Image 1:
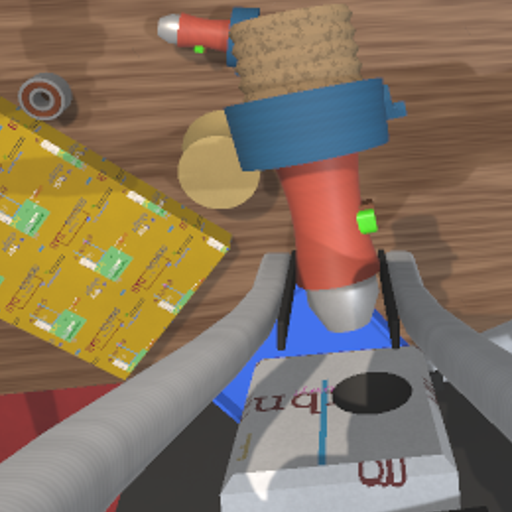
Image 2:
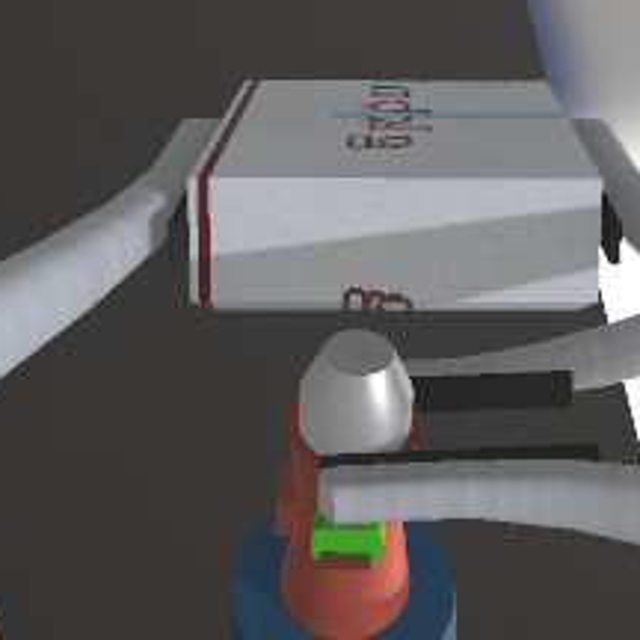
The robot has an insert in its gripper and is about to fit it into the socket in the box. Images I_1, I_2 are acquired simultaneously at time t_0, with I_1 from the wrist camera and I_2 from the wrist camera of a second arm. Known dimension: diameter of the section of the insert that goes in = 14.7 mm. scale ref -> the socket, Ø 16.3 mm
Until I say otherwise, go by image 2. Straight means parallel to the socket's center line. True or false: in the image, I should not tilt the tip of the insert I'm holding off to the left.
False
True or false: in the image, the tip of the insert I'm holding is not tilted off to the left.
True
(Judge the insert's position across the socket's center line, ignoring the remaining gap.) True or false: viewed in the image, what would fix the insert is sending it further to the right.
True
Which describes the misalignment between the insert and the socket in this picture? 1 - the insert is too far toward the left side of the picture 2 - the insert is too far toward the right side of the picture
1
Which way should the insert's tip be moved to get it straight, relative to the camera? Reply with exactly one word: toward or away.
away
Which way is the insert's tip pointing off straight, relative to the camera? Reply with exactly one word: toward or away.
toward
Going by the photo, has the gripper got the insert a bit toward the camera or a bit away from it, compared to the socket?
A bit away from the camera, 4 mm.
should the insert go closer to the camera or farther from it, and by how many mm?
closer to the camera, 4 mm
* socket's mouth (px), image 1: (371, 391)
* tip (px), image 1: (348, 323)
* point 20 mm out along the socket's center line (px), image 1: (363, 295)
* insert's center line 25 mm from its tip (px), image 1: (325, 203)
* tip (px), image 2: (358, 351)
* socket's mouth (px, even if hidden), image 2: (383, 265)
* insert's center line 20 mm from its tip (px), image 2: (350, 484)
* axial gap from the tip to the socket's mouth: 13 mm
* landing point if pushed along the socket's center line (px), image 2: (359, 252)
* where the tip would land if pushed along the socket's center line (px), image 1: (354, 385)
